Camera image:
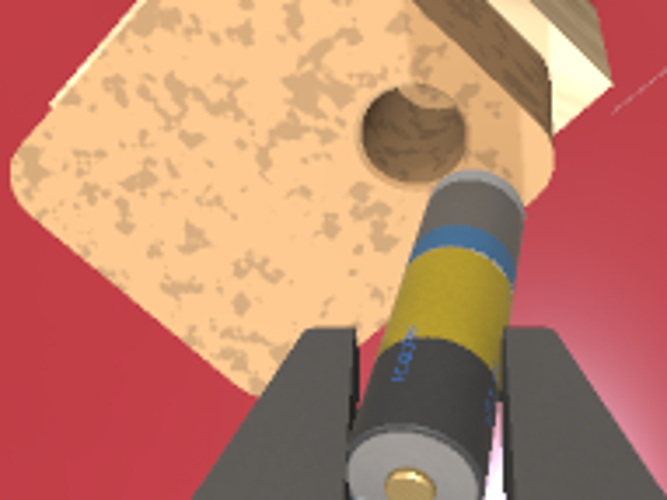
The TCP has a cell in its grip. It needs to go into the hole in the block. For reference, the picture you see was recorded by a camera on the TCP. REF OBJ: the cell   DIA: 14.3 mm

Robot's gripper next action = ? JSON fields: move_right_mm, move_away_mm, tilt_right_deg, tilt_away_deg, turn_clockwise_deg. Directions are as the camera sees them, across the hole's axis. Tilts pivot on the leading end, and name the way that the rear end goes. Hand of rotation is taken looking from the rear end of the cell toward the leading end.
{"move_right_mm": -11.2, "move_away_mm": -9.0, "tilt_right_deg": 3, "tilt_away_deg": -4, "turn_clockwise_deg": 0}
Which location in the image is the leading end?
(476, 210)
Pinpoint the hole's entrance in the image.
(412, 138)
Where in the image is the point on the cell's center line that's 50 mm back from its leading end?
(411, 484)
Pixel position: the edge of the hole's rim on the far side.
(403, 185)
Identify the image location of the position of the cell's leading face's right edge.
(523, 222)
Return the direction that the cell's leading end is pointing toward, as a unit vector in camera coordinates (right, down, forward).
[0.17, -0.40, 0.90]
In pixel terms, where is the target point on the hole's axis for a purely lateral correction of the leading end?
(412, 140)
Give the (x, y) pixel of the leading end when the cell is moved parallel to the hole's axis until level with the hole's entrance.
(476, 208)
